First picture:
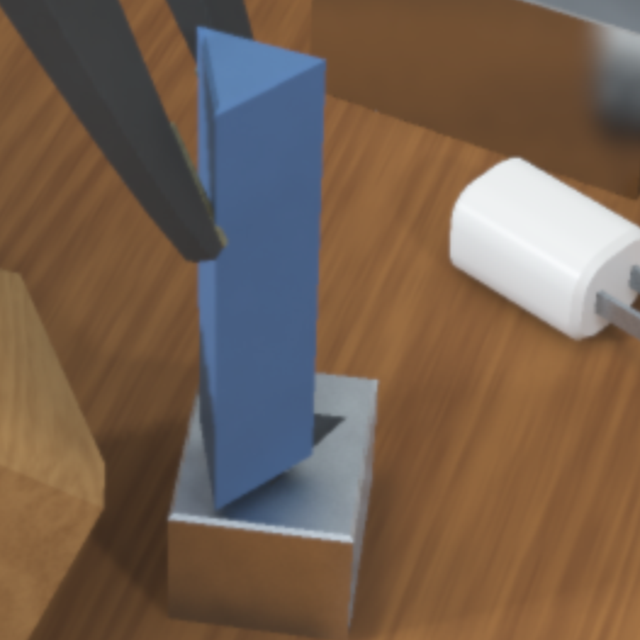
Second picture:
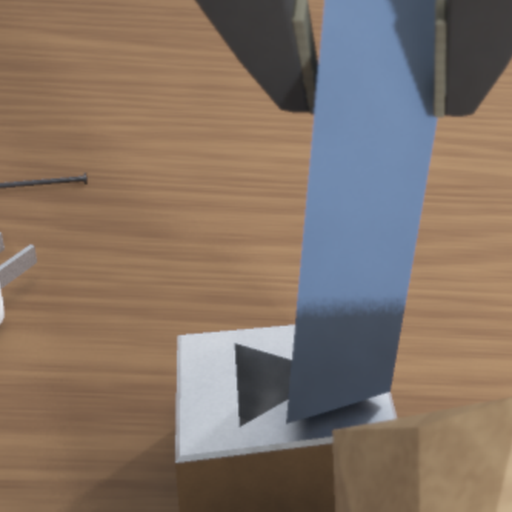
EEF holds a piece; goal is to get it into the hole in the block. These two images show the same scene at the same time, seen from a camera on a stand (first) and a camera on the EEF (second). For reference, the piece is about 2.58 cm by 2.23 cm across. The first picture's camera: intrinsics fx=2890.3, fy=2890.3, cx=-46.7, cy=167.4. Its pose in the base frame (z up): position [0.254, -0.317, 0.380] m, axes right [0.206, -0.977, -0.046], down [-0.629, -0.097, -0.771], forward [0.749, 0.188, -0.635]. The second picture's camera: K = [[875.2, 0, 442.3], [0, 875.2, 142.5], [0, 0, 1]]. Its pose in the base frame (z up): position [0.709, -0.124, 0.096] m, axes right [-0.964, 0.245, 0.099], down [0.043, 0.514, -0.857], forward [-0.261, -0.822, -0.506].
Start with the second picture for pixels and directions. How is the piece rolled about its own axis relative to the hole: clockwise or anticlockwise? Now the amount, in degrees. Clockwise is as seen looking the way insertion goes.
14° clockwise

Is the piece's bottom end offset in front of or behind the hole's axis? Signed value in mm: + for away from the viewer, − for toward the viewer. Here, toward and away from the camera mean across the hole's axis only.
-5

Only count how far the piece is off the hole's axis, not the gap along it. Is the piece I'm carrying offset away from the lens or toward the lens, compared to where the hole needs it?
It's offset toward the lens.
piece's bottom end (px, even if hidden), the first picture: [242, 464]
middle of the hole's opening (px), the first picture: [280, 434]
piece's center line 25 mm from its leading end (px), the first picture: [242, 383]
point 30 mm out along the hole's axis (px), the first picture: [284, 332]
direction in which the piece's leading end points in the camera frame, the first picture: [0.06, 0.74, 0.67]
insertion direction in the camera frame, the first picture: [0.05, 0.77, 0.63]
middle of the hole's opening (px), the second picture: [270, 379]
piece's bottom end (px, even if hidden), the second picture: [326, 387]
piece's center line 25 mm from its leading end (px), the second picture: [336, 305]
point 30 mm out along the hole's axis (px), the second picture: [270, 280]
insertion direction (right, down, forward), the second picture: [-0.10, 0.86, 0.51]
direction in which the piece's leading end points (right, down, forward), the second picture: [-0.15, 0.86, 0.49]
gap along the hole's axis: 2 mm
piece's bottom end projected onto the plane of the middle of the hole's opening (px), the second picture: [326, 394]
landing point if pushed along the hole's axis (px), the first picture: [242, 472]

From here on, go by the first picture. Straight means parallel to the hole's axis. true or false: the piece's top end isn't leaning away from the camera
true

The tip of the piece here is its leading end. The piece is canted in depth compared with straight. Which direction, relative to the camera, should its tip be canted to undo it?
Toward the camera
